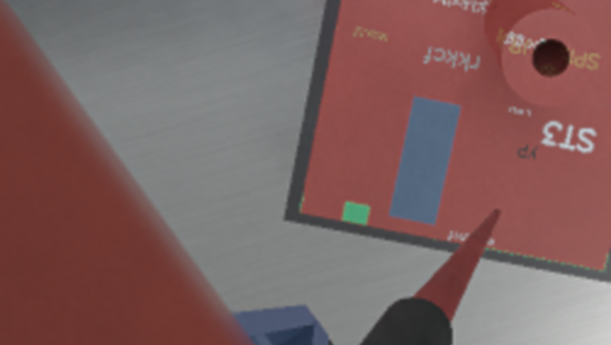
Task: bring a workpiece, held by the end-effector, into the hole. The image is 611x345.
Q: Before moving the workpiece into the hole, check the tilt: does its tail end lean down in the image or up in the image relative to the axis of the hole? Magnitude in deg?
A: down, 1 deg

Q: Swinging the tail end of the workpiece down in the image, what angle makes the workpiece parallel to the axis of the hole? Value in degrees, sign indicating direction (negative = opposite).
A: -1

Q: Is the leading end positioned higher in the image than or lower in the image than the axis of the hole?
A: lower

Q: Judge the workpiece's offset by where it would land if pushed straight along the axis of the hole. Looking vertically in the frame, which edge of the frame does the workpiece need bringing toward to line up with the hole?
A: The top edge

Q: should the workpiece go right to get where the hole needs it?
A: yes

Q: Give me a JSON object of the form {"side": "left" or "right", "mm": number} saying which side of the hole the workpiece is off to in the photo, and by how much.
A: {"side": "left", "mm": 10.7}
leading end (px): [497, 212]
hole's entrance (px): [550, 58]
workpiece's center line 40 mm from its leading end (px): [430, 311]
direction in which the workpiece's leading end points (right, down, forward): [0.22, -0.19, 0.96]
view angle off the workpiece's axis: 20 deg
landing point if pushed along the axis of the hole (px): [487, 174]
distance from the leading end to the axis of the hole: 22.8 mm
